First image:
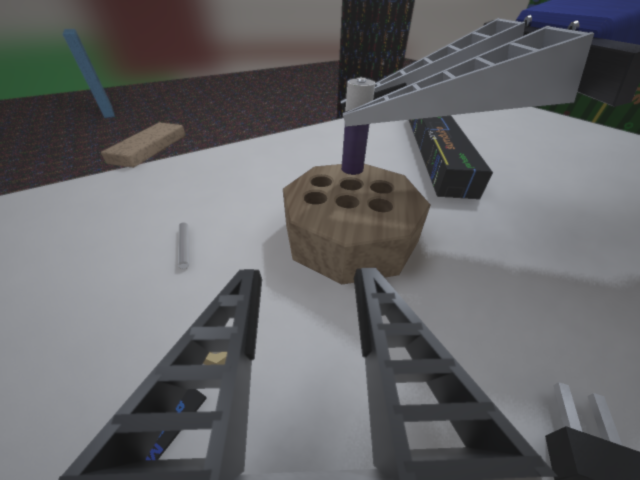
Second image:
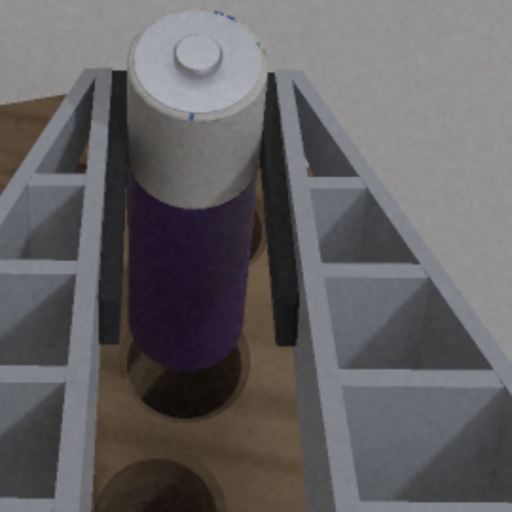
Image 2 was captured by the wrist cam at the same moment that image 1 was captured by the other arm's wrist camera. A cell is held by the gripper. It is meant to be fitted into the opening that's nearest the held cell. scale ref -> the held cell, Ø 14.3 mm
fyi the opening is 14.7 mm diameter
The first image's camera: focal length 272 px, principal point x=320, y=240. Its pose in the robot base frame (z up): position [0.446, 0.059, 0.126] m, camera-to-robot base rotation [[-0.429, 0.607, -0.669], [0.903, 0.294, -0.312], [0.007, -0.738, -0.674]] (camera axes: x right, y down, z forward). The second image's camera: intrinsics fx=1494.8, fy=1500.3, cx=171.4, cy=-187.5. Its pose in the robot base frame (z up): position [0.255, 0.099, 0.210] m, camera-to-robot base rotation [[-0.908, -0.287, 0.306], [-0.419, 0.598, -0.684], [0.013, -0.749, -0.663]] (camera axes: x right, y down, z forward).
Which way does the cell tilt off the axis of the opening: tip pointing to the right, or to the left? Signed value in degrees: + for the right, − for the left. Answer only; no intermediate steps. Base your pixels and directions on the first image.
-0.5

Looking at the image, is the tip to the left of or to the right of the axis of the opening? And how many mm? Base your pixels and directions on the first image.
0.0 mm
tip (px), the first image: x=352, y=169
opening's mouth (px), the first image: x=351, y=183
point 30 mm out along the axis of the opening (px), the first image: x=355, y=138
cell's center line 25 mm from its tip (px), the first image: x=356, y=130
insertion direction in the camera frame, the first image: [-0.01, 0.74, 0.67]
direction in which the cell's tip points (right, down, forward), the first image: [-0.02, 0.74, 0.67]
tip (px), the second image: x=185, y=317
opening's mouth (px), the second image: x=184, y=358
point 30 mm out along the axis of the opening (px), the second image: x=189, y=225
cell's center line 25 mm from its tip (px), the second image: x=191, y=201
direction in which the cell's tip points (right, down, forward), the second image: [-0.02, 0.74, 0.67]
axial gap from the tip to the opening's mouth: 10.0 mm
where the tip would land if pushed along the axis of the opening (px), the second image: x=184, y=358
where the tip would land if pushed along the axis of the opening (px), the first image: x=350, y=183
